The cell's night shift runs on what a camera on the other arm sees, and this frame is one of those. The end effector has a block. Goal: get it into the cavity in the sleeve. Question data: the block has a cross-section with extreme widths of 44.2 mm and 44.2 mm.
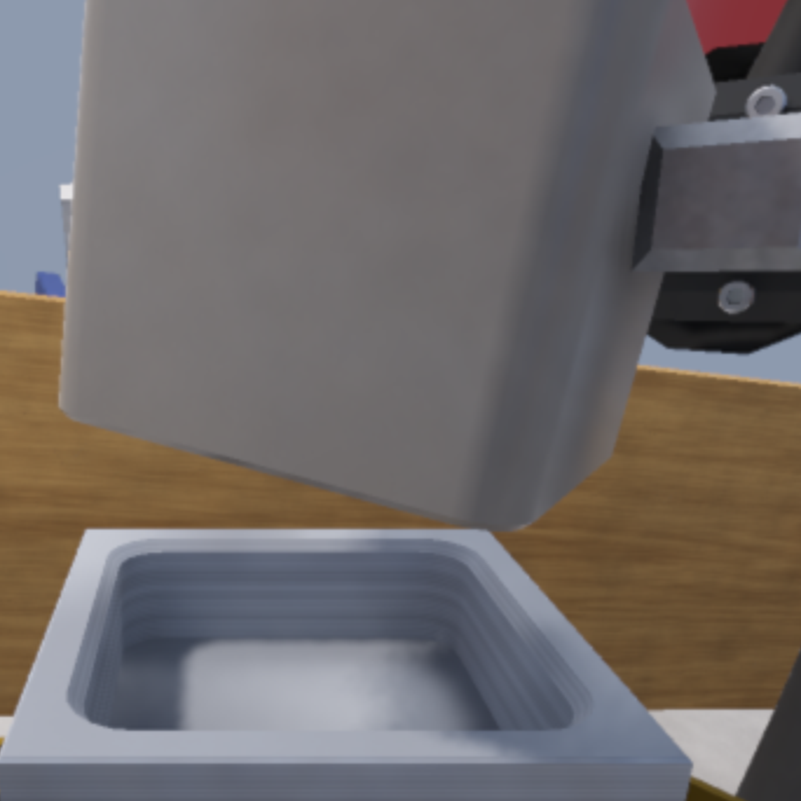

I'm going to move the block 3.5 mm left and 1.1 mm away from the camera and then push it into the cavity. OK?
No. Swing the block's back end 6.9° left, pivoting on its leading end. Roll it 32.5° counterclockwise, as seen from its back end. Then make that move, and push it straight in.
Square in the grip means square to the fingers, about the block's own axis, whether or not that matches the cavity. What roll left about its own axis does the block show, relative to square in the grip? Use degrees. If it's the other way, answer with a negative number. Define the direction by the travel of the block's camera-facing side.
-6.2
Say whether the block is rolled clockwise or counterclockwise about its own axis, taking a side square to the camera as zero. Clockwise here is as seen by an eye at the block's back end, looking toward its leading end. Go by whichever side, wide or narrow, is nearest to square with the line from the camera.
clockwise
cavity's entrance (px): [308, 612]
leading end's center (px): [351, 436]
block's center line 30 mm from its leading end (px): [411, 107]
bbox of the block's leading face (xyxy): [46, 381, 609, 540]
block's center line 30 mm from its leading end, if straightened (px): [370, 103]
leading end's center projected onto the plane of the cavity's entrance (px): [340, 618]
